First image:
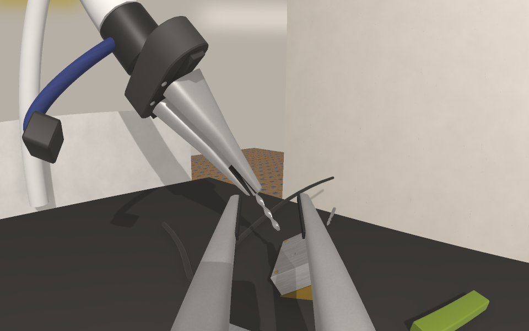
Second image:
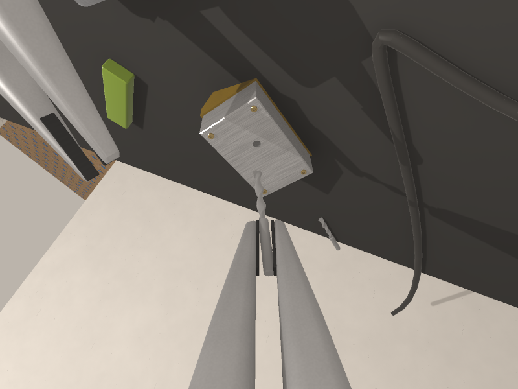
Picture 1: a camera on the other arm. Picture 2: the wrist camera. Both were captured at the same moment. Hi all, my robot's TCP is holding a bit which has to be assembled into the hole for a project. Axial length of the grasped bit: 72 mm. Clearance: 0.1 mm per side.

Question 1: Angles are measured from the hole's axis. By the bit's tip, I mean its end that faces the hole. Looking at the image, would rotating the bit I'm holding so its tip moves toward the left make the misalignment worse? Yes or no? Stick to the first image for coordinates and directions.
No
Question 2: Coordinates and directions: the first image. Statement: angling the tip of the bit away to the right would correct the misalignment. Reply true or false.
false
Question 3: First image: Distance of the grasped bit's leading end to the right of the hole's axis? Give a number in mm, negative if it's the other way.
0
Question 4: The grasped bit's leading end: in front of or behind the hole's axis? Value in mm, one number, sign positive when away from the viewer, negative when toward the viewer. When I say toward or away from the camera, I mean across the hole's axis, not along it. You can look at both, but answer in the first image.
0
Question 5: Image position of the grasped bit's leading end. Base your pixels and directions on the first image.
(278, 230)
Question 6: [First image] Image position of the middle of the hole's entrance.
(293, 254)
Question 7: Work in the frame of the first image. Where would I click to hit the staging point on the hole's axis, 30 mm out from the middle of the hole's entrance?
(278, 229)
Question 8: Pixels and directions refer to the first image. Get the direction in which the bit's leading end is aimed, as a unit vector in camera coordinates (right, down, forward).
[0.53, 0.85, 0.03]
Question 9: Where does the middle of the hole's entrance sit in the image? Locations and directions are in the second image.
(256, 143)
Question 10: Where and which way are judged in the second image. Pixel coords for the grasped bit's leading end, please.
(257, 171)
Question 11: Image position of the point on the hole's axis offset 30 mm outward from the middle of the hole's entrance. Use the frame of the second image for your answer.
(257, 172)
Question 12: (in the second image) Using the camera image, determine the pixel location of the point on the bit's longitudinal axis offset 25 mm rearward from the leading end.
(260, 200)
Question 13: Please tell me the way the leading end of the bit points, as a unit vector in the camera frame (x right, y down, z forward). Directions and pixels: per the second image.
[-0.08, -0.71, 0.70]
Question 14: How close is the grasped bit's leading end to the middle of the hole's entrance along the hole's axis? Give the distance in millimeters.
29 mm
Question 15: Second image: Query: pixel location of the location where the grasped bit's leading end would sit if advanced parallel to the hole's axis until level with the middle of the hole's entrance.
(256, 144)
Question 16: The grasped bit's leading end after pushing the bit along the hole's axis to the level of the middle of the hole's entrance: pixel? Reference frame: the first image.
(293, 254)
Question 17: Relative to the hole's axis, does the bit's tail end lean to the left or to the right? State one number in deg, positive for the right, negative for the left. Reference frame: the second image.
4
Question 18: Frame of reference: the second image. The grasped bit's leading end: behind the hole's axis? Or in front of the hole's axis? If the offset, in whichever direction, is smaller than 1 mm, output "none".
none
